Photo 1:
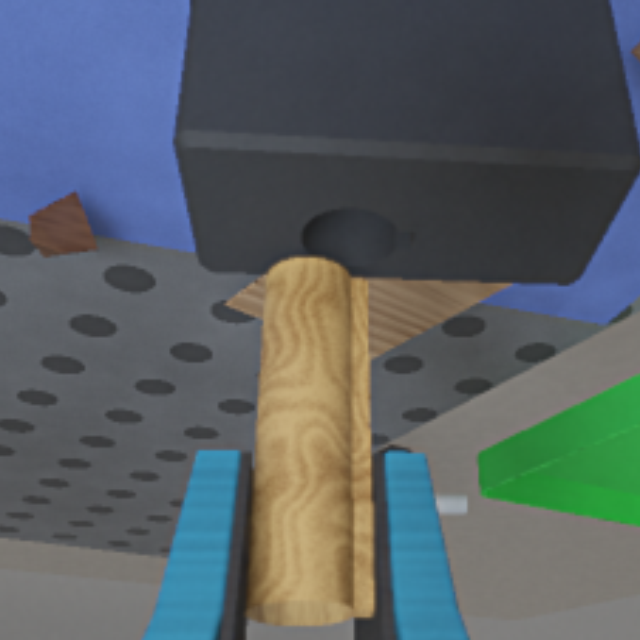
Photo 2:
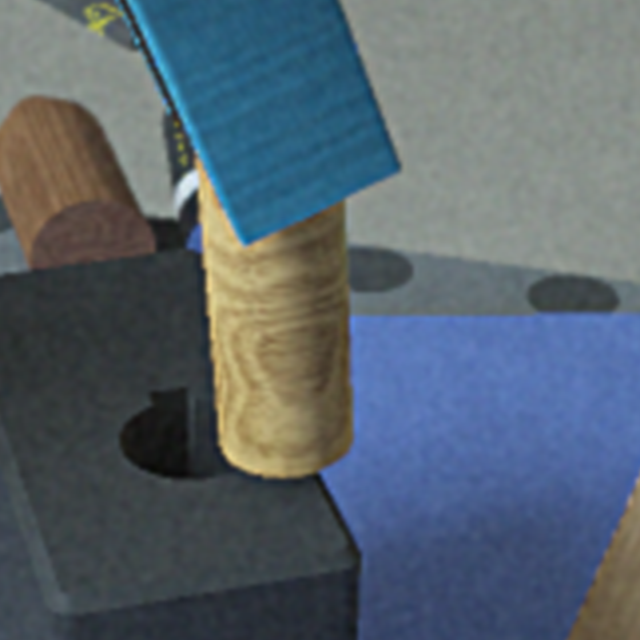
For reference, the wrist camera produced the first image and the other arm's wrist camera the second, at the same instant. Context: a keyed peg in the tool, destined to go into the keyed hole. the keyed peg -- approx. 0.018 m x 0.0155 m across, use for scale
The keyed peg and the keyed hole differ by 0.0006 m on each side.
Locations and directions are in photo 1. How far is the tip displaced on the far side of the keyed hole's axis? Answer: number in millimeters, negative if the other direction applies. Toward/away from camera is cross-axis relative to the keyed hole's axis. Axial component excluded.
9.8

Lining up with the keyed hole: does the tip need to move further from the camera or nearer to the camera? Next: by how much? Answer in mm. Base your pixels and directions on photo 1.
9.8 mm nearer

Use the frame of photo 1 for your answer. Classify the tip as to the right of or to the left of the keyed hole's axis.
Left

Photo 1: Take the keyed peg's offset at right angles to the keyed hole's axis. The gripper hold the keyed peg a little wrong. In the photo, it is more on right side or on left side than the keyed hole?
Left side

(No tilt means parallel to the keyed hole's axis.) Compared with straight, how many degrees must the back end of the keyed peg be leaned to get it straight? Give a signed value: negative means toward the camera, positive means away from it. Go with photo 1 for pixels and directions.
+3.8°

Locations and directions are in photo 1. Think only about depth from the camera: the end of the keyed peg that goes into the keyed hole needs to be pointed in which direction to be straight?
Toward the camera

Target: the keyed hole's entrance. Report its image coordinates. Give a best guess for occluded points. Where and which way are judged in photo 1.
[350, 239]

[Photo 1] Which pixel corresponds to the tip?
[309, 284]

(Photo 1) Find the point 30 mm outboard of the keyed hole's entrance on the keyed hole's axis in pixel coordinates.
[350, 400]

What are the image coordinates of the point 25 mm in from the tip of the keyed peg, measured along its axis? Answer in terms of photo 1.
[306, 409]

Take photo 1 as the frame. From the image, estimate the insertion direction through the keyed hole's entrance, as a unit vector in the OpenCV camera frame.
[-0.03, -0.90, 0.44]

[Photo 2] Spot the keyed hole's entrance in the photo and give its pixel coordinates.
[189, 438]

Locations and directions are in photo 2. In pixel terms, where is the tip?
[287, 436]

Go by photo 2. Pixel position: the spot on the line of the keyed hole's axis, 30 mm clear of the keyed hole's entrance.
[186, 214]

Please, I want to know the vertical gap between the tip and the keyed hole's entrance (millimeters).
3.1

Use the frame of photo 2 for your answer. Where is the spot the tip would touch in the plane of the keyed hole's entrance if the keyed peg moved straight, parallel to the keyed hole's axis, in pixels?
[287, 458]

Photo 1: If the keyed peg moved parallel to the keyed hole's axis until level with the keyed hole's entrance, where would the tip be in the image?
[309, 270]

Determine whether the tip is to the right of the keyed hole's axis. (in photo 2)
Yes

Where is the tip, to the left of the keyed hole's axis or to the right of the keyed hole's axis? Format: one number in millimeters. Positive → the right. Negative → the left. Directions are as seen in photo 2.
11.4
